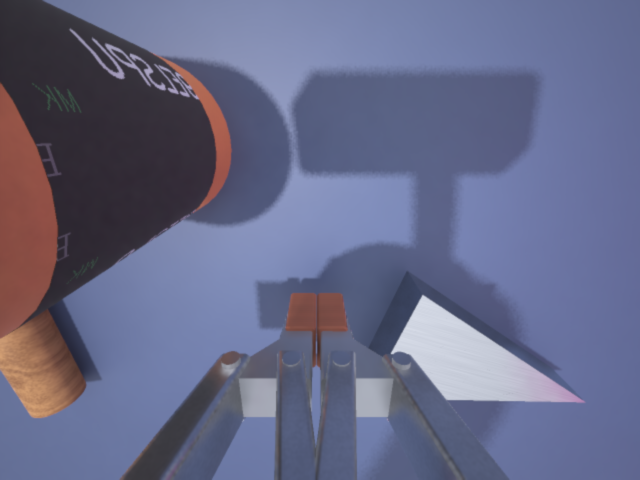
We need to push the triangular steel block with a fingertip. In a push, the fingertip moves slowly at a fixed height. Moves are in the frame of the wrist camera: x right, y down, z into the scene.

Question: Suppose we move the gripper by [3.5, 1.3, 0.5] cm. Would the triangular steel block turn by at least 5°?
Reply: No.
